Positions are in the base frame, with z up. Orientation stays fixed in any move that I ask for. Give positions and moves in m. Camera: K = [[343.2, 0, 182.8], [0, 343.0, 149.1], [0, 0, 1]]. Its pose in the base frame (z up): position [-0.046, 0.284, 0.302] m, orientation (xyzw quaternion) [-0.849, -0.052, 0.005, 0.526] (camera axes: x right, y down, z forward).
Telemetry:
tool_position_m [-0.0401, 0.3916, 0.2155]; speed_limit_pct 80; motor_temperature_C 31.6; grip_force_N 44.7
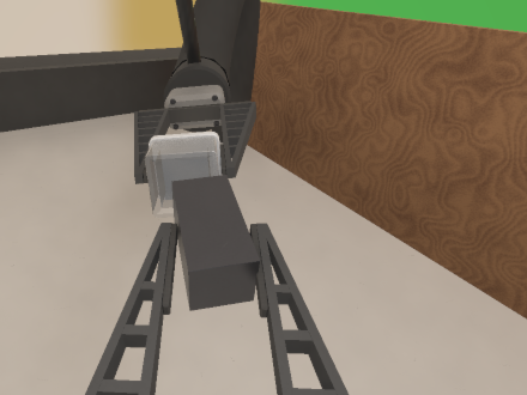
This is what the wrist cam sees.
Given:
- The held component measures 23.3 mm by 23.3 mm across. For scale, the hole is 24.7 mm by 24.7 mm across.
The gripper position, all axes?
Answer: [-0.0401, 0.3916, 0.2155]
